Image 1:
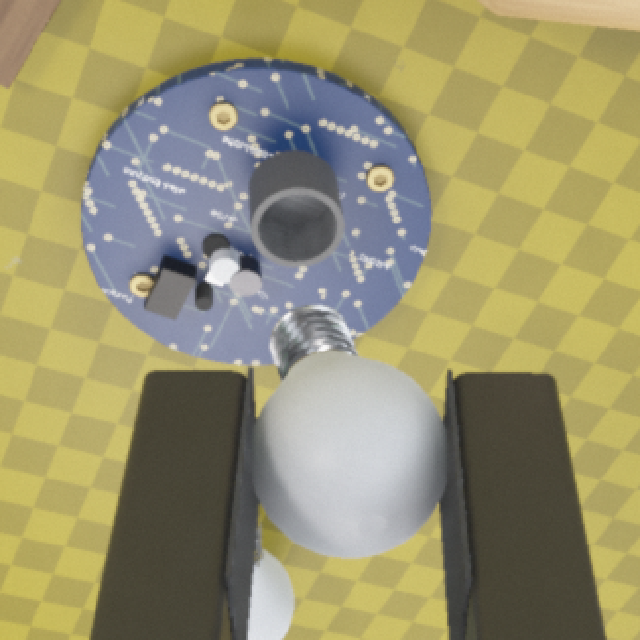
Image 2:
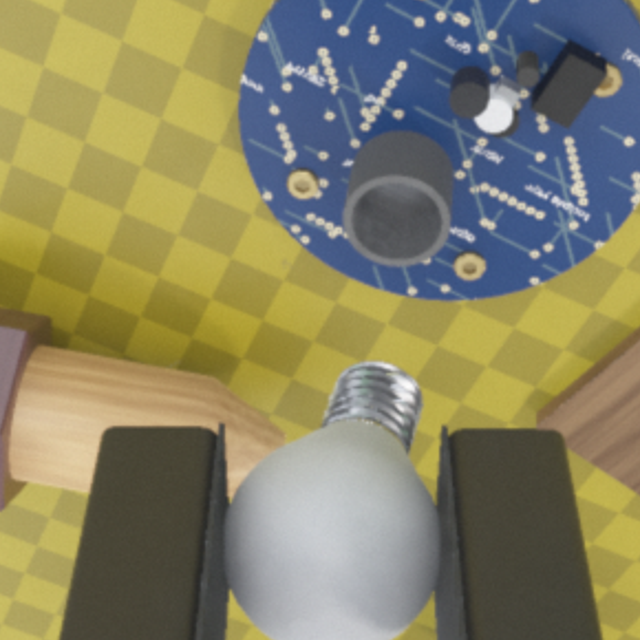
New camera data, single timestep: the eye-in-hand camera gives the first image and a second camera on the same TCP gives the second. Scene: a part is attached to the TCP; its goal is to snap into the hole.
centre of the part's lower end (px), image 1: (308, 336)
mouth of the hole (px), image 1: (297, 228)
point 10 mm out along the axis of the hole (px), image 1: (301, 261)
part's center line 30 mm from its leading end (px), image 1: (354, 471)
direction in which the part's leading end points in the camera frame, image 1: [-0.22, -0.58, 0.78]
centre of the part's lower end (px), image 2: (380, 392)
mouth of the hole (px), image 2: (396, 222)
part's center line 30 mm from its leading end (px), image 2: (326, 562)
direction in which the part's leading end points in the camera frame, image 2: [0.23, -0.66, 0.72]
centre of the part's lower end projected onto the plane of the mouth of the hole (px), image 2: (398, 242)
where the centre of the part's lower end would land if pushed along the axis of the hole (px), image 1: (294, 210)

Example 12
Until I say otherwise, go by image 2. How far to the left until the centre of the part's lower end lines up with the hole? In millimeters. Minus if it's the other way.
0.7

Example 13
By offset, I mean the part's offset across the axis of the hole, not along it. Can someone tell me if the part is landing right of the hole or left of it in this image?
It's landing right of it.

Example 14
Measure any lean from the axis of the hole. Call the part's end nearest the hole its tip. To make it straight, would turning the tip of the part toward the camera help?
No

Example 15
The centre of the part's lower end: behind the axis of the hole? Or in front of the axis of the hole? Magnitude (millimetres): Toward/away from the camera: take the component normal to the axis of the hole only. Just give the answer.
behind, 3.6 mm

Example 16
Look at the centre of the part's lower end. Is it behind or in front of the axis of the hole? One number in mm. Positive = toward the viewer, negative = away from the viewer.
-3.6

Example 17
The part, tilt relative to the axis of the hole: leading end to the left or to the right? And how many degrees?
right, 7.2 degrees

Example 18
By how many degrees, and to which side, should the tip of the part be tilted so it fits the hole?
7.2° to the left
